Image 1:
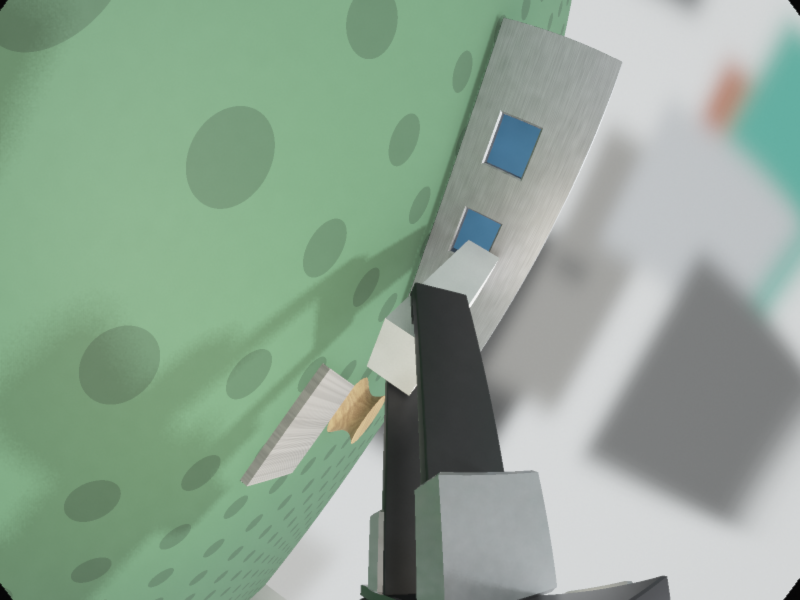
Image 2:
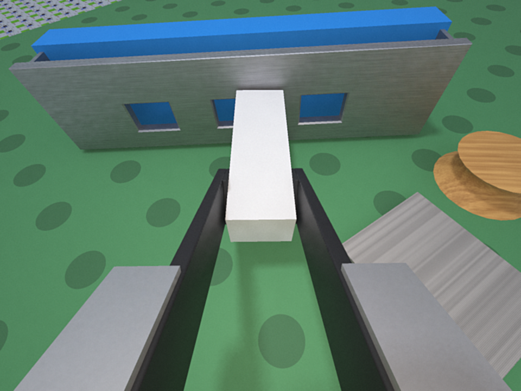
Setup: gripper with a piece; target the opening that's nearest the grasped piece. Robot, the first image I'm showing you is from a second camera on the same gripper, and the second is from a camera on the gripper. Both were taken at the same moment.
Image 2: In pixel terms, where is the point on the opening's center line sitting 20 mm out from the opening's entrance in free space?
[235, 131]
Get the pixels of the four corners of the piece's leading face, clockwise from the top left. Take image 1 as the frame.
[468, 239], [499, 258], [478, 294], [449, 277]
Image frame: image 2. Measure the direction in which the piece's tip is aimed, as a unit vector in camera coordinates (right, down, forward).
[-0.02, -0.82, 0.58]
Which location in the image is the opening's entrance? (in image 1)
[473, 238]
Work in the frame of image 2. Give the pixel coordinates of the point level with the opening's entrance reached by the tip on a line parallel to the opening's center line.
[259, 102]
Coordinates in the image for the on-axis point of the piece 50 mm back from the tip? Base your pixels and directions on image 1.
[445, 303]
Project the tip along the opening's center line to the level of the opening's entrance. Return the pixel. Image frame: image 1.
[474, 266]
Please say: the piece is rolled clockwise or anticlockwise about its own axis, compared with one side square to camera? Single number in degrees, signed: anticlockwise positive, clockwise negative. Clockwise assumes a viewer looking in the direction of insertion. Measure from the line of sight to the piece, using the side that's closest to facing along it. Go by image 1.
9
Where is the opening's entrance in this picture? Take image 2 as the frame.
[236, 113]
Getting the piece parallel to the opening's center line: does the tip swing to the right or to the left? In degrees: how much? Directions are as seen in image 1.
0°
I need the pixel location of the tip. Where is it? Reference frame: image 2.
[259, 105]
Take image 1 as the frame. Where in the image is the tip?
[473, 268]
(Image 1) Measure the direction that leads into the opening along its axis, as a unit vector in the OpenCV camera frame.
[0.50, -0.44, 0.75]
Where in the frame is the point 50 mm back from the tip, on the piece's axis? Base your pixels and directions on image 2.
[260, 156]
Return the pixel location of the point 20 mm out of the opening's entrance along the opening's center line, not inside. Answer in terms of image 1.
[464, 248]
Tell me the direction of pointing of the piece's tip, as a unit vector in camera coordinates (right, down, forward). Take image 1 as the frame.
[0.50, -0.44, 0.75]
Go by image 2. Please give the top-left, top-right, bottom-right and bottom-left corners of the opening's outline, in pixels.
[211, 100], [257, 98], [259, 125], [218, 127]
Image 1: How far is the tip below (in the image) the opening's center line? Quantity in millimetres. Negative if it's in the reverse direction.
19.2
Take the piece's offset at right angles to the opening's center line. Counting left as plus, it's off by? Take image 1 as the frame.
-2.7 mm
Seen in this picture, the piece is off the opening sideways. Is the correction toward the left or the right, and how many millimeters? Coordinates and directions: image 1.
Toward the left, 2.7 mm
